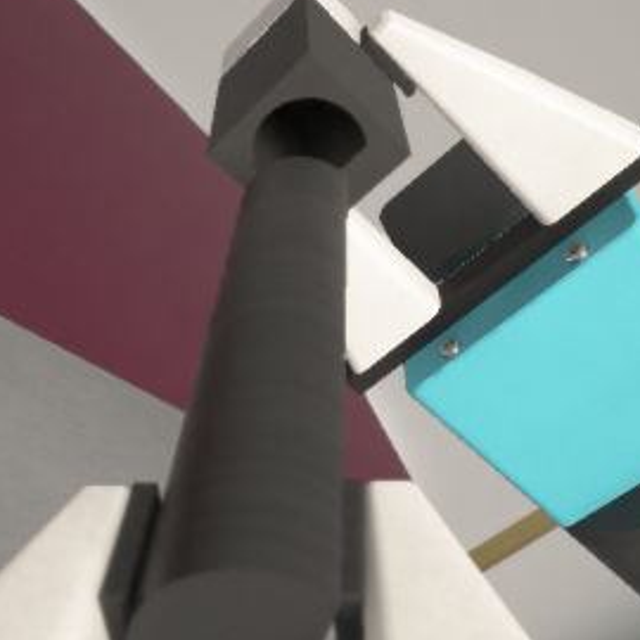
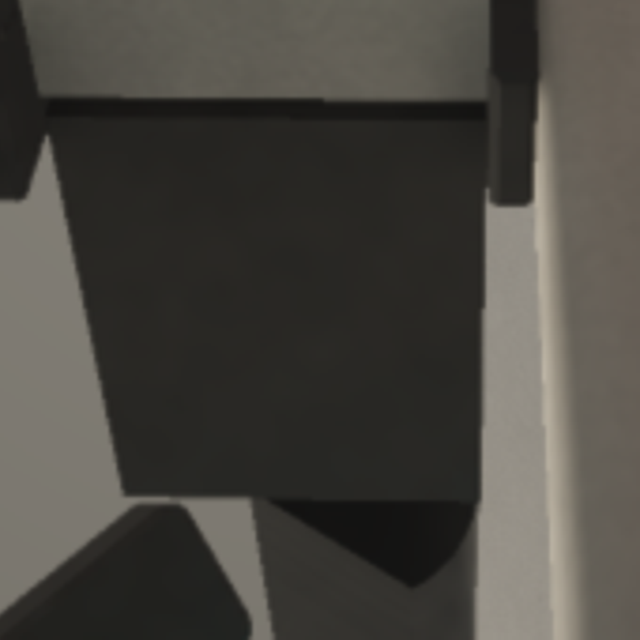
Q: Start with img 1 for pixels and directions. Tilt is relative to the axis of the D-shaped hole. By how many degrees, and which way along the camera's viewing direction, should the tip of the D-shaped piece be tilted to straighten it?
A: 3.8° toward the camera
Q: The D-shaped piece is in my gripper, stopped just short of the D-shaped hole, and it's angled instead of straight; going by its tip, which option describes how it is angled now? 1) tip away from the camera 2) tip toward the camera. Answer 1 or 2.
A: 1
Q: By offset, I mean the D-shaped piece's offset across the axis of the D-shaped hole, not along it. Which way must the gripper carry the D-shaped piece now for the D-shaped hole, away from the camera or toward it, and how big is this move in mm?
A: Toward the camera, 2.4 mm.
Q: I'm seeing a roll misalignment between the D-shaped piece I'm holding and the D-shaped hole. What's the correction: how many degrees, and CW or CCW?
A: 28.5° CW
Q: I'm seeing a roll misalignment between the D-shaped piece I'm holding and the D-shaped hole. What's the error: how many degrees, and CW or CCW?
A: 28.5° CCW
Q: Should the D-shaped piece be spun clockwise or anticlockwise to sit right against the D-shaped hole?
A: clockwise
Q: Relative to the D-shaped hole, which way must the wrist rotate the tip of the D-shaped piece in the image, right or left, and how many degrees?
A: Left, 3.3 degrees
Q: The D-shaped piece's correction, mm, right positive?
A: 1.6 mm
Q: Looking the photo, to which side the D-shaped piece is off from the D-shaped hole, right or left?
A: Left
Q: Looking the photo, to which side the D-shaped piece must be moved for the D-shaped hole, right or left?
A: Right
